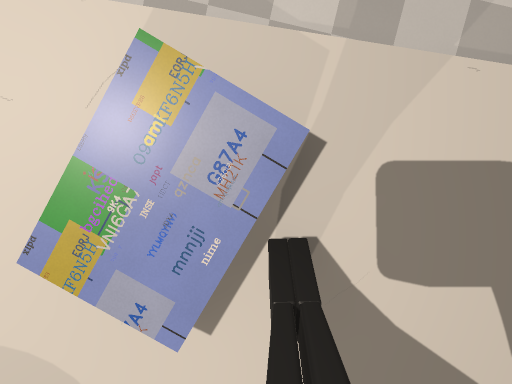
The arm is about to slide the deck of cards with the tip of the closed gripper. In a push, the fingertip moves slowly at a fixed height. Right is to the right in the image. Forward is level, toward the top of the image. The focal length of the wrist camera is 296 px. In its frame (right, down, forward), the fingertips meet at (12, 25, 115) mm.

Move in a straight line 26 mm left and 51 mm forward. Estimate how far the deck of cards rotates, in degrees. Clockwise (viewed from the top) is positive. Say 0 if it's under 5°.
-37

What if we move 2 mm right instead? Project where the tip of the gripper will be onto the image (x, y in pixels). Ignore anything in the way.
(291, 257)

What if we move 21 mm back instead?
(286, 308)

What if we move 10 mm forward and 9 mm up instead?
(289, 238)

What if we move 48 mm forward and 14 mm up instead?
(292, 127)
